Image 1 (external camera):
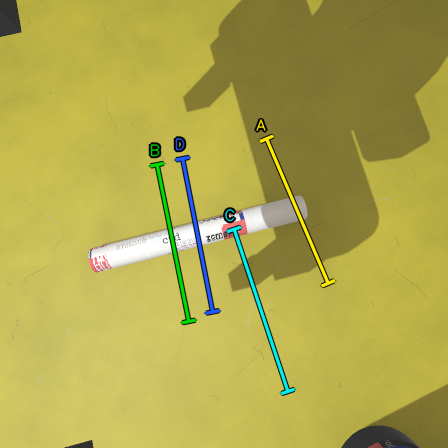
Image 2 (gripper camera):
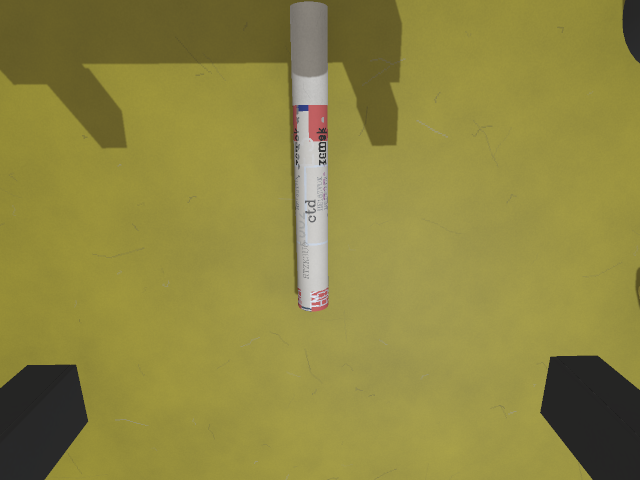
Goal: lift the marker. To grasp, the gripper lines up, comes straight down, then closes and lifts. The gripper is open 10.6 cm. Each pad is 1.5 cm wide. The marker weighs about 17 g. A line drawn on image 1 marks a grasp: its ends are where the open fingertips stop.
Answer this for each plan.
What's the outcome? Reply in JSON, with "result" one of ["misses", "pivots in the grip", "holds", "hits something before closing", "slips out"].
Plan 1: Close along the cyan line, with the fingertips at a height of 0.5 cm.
{"result": "hits something before closing"}
